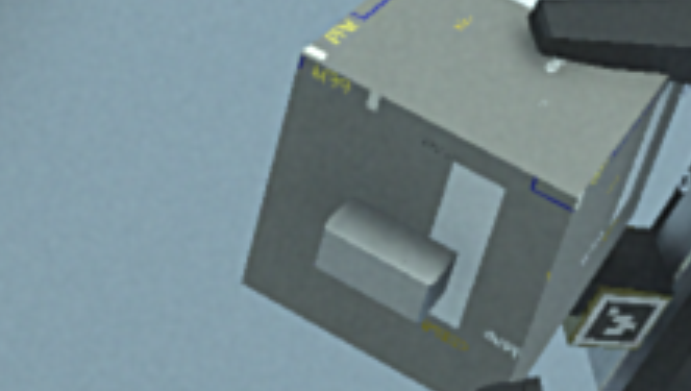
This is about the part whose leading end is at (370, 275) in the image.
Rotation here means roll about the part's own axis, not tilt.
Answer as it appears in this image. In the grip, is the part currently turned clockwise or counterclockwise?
Counterclockwise
